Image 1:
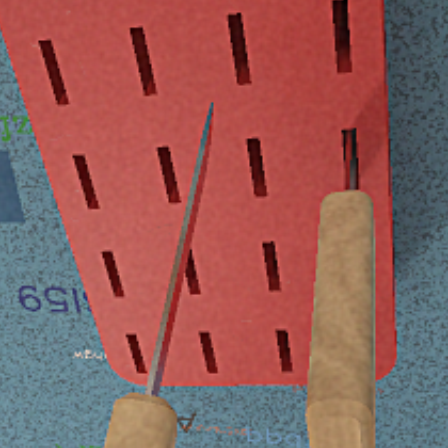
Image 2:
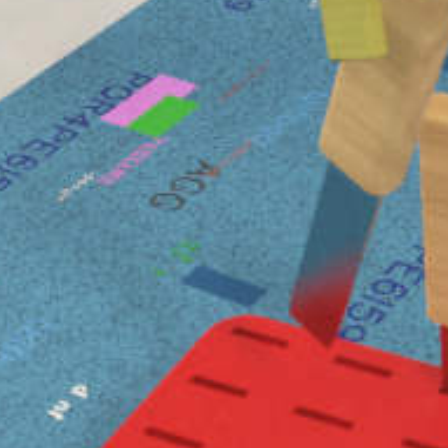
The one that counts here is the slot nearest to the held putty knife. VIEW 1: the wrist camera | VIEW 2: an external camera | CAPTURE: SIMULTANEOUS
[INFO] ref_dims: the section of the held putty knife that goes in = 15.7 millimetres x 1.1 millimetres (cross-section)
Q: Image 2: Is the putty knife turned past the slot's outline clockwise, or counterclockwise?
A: clockwise
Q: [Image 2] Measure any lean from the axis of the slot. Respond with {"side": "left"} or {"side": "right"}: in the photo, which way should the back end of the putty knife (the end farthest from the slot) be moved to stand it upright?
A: {"side": "left"}
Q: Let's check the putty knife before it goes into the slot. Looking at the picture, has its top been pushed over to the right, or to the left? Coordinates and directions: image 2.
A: Right
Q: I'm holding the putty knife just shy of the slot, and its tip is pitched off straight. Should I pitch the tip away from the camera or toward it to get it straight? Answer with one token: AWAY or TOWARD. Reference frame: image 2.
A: TOWARD
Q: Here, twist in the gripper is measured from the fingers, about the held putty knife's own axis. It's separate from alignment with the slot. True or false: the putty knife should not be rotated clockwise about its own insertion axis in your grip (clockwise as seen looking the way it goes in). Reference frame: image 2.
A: False
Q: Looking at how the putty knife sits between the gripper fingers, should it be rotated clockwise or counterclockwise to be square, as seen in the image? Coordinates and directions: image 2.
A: Clockwise
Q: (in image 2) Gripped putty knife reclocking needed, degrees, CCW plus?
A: -4.9°
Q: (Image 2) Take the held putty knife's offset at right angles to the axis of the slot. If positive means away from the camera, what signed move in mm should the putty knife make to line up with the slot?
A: +2.3 mm
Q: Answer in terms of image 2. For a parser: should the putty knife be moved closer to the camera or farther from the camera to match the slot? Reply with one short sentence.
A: It should be moved farther from the camera.
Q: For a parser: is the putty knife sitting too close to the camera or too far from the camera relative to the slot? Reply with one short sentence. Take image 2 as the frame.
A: It is too close to the camera.
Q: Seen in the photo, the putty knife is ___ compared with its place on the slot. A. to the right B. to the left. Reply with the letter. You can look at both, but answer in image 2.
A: B
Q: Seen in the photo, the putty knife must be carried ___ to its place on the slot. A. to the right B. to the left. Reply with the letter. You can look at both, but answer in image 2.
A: A
